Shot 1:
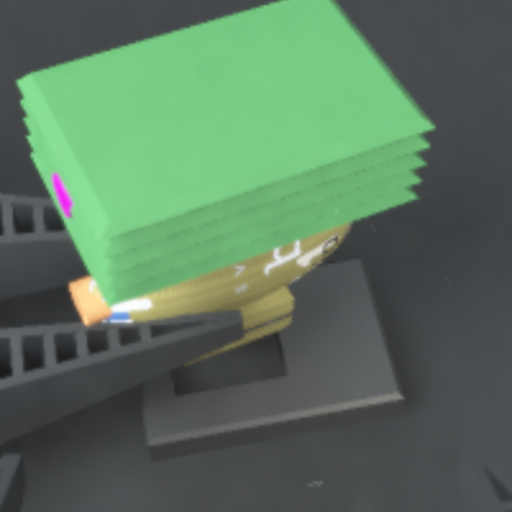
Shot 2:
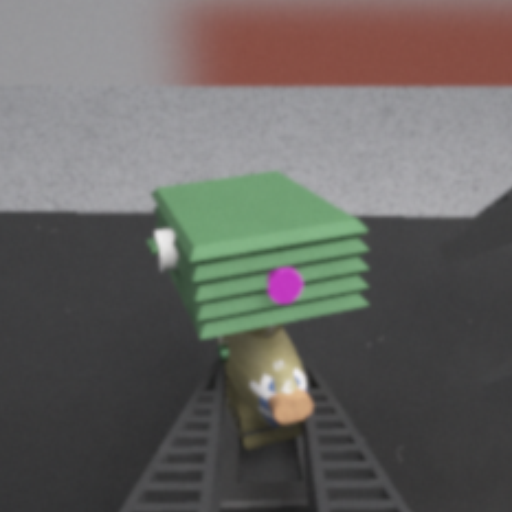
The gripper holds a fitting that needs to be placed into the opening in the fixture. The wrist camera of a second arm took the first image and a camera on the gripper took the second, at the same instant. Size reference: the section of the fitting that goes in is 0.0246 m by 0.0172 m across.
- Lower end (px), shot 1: (219, 319)
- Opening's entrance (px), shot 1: (225, 351)
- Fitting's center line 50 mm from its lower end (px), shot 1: (223, 150)
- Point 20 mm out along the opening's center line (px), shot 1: (219, 303)
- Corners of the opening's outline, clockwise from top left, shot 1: (163, 328), (272, 308), (288, 375), (175, 396)
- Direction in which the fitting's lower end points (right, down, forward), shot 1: [-0.03, 0.54, 0.84]
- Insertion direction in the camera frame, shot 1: [0.04, 0.48, 0.88]
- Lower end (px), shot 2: (263, 420)
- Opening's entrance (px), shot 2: (268, 450)
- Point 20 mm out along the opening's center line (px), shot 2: (268, 394)
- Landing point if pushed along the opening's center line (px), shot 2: (263, 451)
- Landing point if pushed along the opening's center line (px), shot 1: (222, 346)
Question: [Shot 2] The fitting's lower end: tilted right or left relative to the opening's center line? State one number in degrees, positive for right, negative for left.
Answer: 4
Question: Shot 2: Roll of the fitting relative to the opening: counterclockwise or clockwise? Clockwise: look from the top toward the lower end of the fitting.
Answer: Counterclockwise
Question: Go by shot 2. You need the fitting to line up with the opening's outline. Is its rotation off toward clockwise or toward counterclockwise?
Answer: It's off toward counterclockwise.
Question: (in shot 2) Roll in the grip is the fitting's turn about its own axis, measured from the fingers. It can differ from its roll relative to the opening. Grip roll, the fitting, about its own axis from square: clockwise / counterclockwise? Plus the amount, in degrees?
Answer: Counterclockwise, 16°
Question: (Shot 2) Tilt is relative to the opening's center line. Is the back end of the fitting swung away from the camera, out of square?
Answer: Yes
